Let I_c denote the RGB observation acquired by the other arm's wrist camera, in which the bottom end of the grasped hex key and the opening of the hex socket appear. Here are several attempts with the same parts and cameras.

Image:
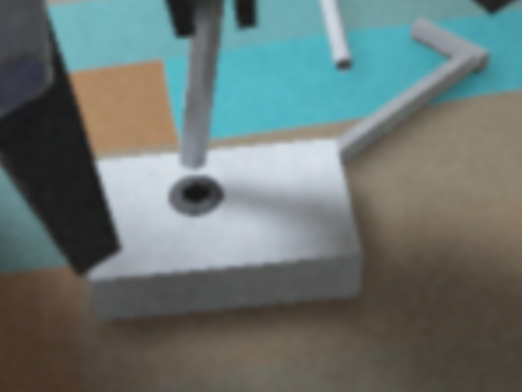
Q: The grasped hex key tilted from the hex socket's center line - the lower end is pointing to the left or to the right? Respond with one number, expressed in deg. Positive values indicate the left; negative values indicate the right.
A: +9
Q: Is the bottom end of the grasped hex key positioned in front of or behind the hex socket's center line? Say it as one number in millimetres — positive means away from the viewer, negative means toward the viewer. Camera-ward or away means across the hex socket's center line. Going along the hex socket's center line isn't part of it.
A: +5.3
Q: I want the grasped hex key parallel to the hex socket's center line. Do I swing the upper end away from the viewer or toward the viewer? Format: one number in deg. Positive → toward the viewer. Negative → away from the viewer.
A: +4
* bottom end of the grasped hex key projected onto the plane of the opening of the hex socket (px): (194, 181)
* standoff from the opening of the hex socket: 8.0 mm

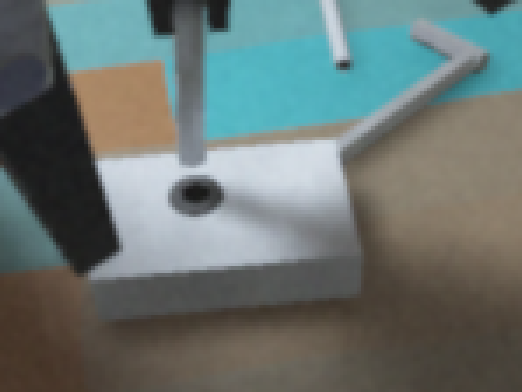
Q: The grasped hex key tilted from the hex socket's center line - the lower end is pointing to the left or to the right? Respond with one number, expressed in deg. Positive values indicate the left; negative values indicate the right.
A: +4
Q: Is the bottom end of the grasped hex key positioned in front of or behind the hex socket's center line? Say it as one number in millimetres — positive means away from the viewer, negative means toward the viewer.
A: +3.6
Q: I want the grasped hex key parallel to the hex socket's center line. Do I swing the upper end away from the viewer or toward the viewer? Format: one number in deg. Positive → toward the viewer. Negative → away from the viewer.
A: +2
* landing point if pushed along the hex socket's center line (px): (194, 184)
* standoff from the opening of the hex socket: 10.6 mm

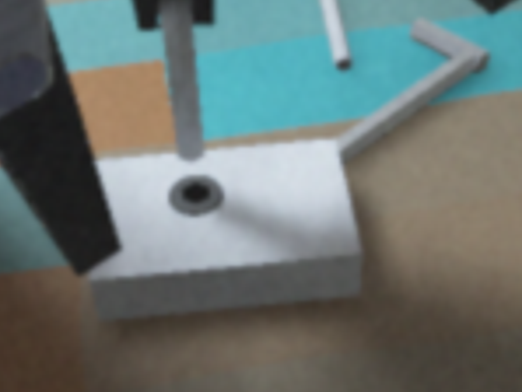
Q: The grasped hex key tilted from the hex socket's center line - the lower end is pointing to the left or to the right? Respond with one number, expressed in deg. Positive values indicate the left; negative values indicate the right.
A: 0
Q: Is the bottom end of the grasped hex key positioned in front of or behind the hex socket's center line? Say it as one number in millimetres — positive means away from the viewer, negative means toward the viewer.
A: 0.0
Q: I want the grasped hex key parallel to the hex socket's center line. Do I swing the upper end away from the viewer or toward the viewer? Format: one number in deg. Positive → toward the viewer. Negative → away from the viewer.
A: 0
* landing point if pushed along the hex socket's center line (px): (195, 192)
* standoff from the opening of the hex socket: 16.6 mm

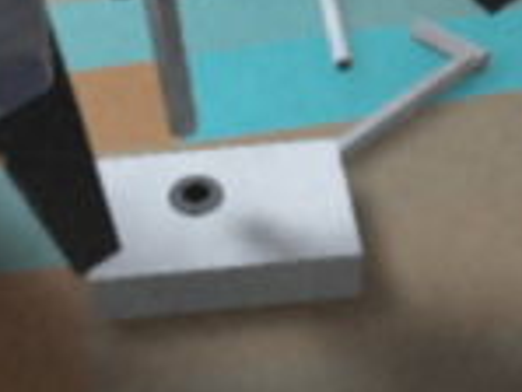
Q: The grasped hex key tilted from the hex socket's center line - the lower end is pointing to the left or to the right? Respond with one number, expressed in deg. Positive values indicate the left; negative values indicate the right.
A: -3
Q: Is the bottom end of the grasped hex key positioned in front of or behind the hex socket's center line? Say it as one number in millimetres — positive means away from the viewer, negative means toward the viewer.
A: -3.0
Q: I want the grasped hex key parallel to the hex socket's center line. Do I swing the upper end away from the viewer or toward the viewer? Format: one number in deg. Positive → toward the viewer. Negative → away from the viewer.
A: -1
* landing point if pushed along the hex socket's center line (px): (192, 200)
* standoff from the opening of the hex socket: 28.7 mm

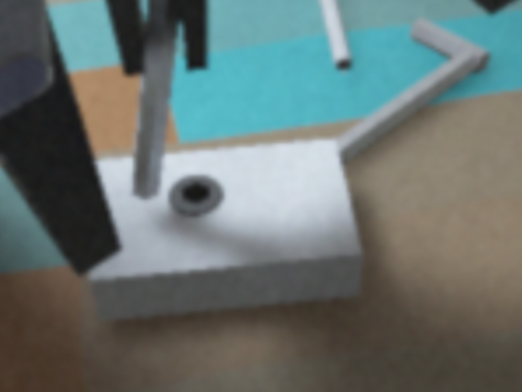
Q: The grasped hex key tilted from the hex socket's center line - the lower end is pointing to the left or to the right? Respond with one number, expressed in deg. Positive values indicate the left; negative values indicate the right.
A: +11
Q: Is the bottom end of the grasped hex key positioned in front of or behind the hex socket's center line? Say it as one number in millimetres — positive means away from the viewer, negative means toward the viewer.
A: -3.8
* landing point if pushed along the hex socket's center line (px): (147, 208)
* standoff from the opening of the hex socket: 7.4 mm

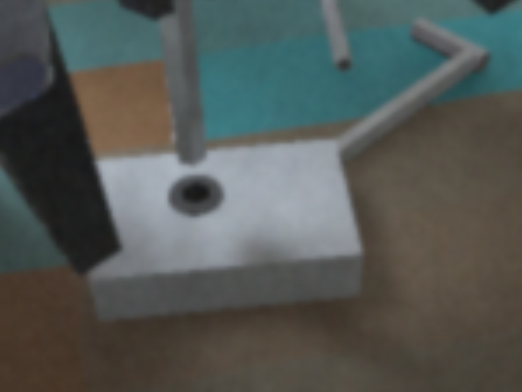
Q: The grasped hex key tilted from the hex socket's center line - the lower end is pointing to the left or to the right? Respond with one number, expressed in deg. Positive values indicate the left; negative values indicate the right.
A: 0
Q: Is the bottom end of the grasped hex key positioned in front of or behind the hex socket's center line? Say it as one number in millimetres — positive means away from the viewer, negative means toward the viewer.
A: -12.7
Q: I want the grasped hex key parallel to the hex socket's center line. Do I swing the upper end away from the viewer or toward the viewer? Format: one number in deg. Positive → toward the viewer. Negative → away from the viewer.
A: -2
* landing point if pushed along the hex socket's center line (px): (198, 222)
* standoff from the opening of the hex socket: 27.2 mm

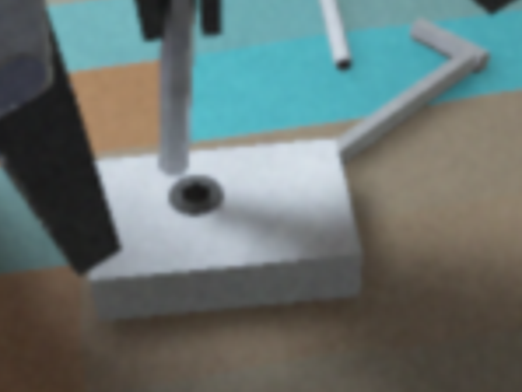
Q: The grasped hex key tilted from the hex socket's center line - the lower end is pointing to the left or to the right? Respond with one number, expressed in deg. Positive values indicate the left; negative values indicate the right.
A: +7
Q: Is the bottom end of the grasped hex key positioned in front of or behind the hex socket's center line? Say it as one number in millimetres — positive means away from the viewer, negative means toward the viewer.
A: +1.3
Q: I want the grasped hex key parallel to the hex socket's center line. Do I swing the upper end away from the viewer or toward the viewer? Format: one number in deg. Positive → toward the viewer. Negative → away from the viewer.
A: +3
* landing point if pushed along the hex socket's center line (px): (176, 192)
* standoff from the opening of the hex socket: 9.9 mm

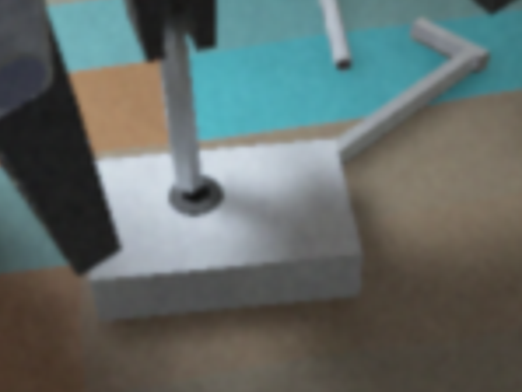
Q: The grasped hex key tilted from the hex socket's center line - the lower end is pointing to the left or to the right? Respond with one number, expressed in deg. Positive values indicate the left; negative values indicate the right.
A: 0
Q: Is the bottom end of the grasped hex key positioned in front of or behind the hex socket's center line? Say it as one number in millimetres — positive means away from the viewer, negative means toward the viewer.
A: +2.7
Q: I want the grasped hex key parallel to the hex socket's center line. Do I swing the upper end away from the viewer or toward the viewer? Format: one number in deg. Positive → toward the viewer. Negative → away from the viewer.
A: +8
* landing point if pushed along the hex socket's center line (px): (189, 187)
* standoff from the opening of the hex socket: 1.2 mm
